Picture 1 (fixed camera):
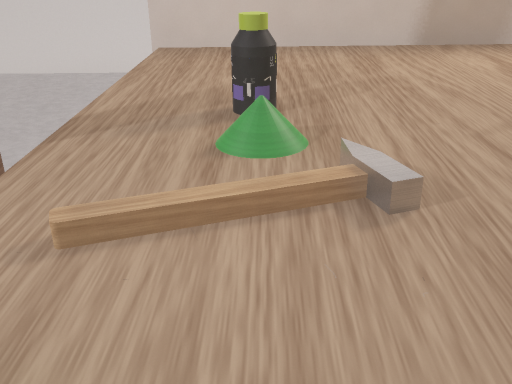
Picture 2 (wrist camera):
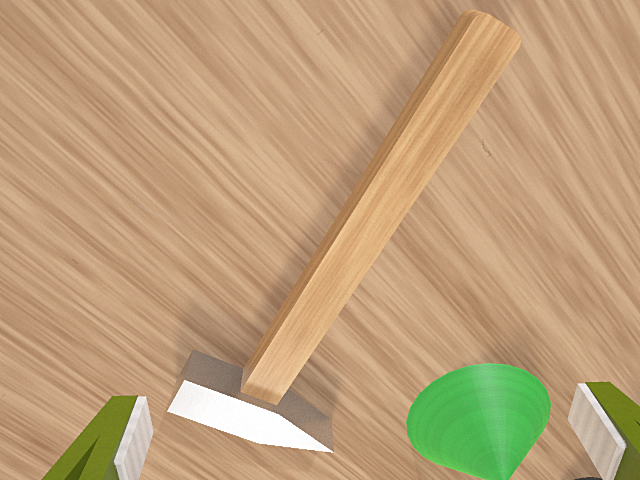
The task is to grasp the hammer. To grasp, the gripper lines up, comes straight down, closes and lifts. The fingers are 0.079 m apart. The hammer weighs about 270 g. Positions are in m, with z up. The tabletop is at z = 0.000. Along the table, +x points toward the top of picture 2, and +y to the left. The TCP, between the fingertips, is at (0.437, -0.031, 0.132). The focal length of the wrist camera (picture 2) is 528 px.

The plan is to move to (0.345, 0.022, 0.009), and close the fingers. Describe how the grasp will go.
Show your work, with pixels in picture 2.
Open fingertips: (130, 362) and (298, 357)
Their height above the table: 0.009 m
Way in: a finger hits the hammer at (301, 359).
Answer: A finger hits the hammer on the way in.
